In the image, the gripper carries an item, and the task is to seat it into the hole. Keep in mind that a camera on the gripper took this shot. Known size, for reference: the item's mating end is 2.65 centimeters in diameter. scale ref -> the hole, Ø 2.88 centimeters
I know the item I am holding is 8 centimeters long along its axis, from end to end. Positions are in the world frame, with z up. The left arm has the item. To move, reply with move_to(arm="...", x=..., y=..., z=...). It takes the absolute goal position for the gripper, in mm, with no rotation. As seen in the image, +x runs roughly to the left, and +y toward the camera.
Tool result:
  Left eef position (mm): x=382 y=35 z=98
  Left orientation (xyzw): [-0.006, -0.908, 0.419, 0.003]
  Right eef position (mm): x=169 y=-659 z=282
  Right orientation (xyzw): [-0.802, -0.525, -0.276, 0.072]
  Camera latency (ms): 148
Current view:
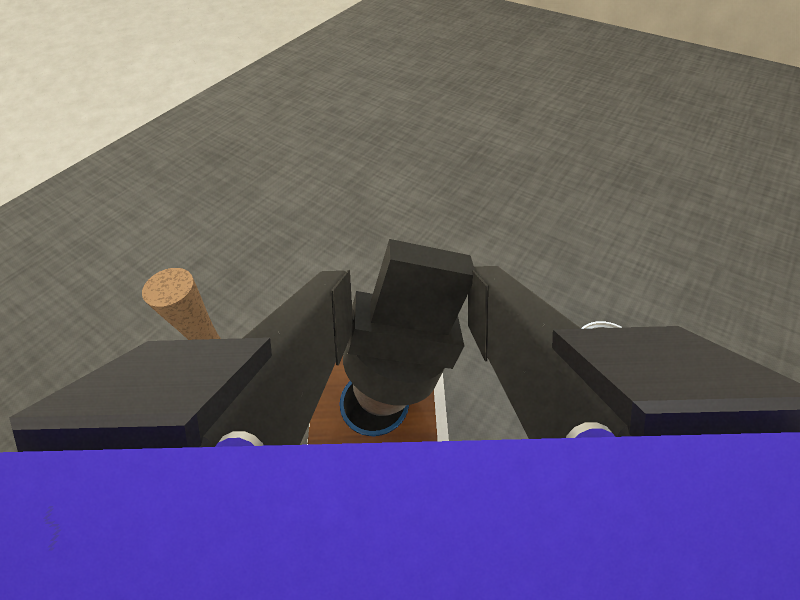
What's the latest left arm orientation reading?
[-0.006, -0.908, 0.419, 0.003]
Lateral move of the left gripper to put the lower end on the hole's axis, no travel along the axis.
move_to(arm="left", x=384, y=35, z=98)
